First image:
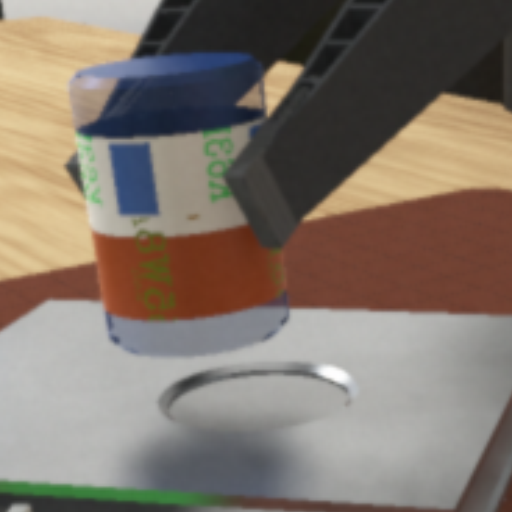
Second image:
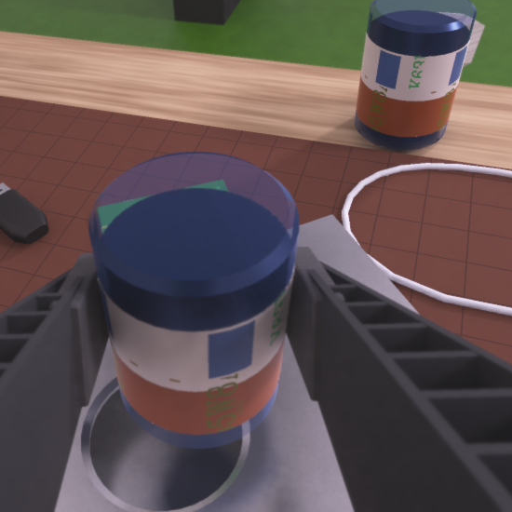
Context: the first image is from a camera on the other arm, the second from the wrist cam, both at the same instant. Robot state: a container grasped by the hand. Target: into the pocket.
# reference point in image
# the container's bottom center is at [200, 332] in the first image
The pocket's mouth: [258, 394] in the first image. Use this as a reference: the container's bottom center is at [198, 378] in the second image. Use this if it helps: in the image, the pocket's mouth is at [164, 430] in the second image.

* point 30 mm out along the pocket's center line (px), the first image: [247, 267]
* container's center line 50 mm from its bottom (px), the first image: [170, 107]
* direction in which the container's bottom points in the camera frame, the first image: [0.07, 0.92, 0.39]
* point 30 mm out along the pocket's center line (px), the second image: [152, 368]
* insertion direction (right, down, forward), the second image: [0.08, 0.70, 0.71]
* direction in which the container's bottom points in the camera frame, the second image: [0.04, 0.71, 0.71]
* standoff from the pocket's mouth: 15.1 mm
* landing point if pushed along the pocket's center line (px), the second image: [201, 408]
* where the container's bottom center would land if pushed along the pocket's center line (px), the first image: [207, 395]
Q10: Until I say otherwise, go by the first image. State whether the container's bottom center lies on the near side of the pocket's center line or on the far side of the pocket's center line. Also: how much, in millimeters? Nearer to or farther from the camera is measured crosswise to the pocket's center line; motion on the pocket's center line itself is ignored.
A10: far side, 2.3 mm
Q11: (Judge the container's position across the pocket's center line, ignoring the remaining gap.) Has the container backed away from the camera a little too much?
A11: Yes
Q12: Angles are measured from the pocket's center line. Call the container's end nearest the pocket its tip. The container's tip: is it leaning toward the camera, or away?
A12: toward
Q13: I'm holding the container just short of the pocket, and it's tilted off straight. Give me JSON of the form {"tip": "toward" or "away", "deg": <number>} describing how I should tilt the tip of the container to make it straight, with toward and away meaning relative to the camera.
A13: {"tip": "away", "deg": 2}
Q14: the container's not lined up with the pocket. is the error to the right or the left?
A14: to the left
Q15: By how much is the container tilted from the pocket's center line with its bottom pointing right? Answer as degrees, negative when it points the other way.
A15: 2
